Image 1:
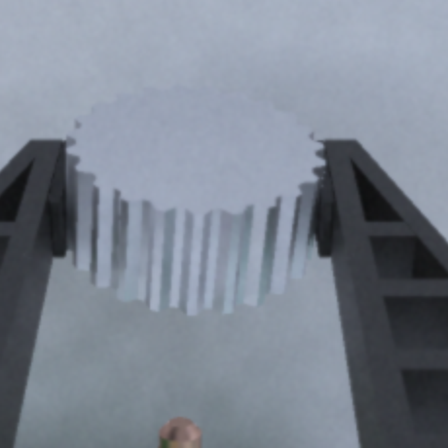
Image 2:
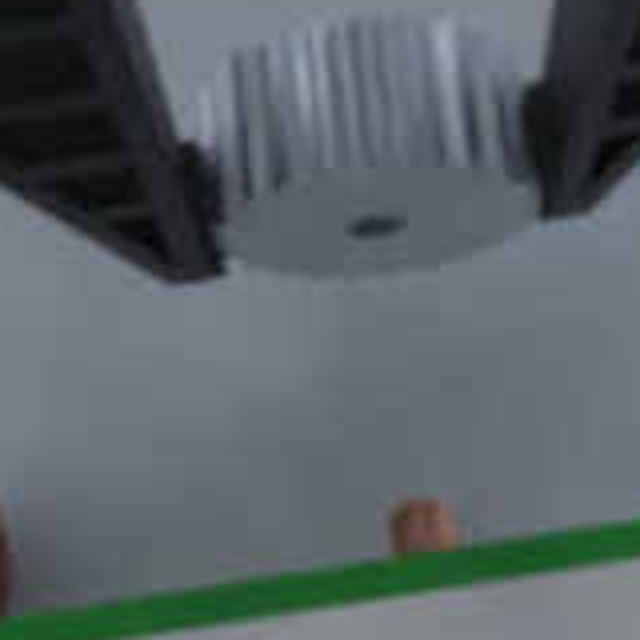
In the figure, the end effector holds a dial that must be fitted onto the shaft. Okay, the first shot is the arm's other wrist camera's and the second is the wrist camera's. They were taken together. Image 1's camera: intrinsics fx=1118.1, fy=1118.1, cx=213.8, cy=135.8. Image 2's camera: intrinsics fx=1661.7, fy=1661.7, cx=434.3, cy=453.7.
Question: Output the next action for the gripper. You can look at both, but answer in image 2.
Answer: Tilt the dial's tail end 3° to the left and 18° away from the viewer, pivoting on its leading end. Move the dial 0.9 mm to the left and 5.3 mm away from the viewer. Then guide it straight on.
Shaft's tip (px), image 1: (180, 422)
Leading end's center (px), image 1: (189, 237)
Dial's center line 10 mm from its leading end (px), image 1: (193, 176)
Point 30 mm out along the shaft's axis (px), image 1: (184, 227)
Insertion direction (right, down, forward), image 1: [-0.03, 0.98, 0.19]
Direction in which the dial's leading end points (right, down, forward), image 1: [-0.07, 0.87, 0.49]
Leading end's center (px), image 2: (376, 226)
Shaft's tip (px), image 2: (417, 505)
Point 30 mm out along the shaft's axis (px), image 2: (373, 258)
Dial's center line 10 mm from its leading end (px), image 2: (366, 136)
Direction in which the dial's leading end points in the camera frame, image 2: [0.12, 0.97, -0.20]
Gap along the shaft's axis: 30.0 mm
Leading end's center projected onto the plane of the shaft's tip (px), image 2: (422, 477)
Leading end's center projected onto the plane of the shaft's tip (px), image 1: (184, 438)
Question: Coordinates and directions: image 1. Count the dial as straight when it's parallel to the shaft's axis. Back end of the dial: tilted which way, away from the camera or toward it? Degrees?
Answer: Toward the camera, 18°
